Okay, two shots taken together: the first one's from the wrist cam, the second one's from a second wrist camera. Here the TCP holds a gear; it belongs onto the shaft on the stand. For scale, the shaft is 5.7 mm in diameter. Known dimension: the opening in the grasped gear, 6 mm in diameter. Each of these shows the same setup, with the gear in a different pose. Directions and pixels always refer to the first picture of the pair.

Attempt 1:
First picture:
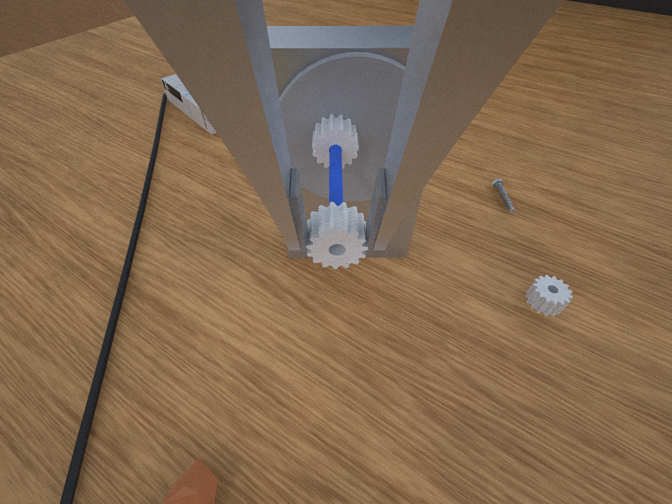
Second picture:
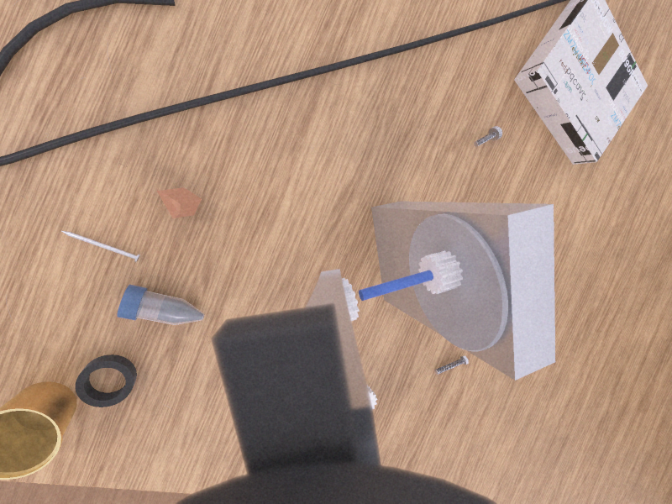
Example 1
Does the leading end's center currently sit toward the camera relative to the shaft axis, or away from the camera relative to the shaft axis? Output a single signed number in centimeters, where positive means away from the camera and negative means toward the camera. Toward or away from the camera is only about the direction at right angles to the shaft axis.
0.0
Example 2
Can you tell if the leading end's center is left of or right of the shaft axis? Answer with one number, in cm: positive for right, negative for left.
0.0
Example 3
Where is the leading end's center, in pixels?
(336, 223)
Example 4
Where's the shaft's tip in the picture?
(336, 212)
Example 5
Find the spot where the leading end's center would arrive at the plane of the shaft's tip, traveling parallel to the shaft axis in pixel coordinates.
(336, 212)
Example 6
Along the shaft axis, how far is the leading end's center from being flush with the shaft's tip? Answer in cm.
0.6 cm

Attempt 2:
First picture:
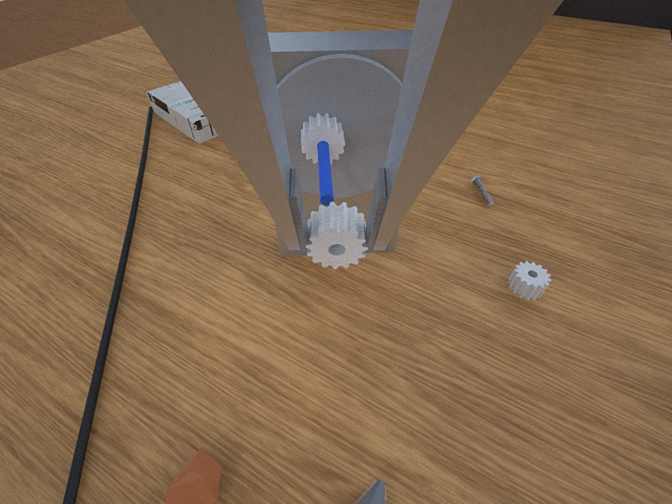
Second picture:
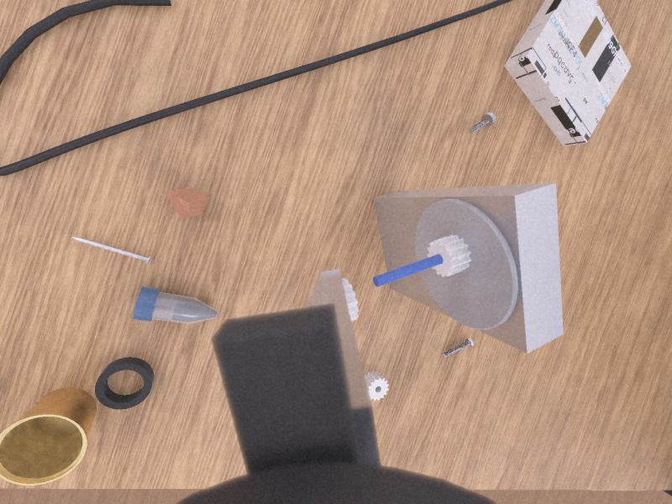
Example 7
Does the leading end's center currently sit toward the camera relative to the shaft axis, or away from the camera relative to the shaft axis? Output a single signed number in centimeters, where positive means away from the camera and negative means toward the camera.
-0.2
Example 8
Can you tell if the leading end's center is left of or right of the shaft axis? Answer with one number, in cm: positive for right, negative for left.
0.3
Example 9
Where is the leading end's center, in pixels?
(336, 223)
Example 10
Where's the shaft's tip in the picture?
(327, 200)
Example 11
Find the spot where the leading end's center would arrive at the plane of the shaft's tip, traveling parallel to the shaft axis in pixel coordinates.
(333, 195)
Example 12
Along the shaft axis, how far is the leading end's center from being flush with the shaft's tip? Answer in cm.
1.7 cm

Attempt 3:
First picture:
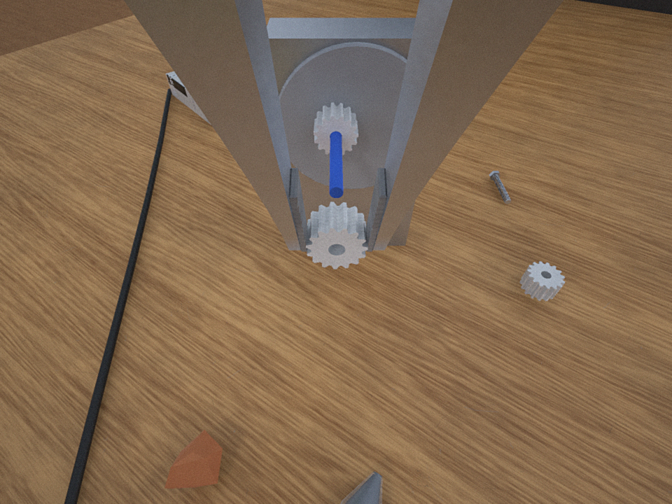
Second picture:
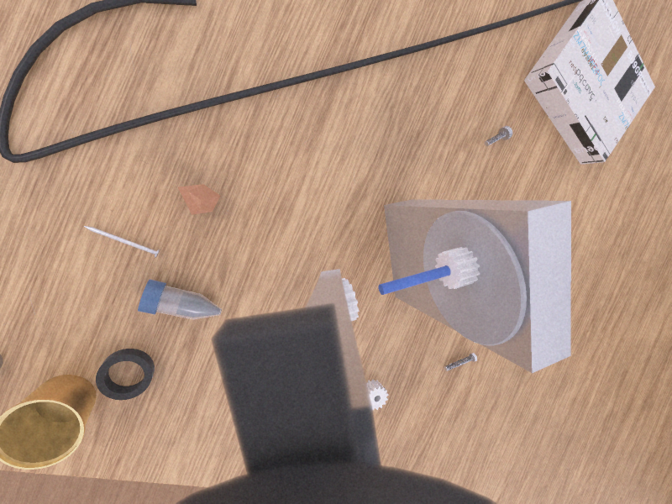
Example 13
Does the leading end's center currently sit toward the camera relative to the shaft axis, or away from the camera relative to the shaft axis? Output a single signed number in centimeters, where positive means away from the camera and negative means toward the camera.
0.0
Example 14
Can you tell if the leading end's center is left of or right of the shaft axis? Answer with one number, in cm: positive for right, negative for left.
0.0
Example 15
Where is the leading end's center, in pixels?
(336, 223)
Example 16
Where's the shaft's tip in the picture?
(336, 192)
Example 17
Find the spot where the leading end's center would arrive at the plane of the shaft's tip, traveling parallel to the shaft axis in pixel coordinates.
(336, 192)
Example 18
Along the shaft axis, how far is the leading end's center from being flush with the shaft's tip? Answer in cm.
1.8 cm
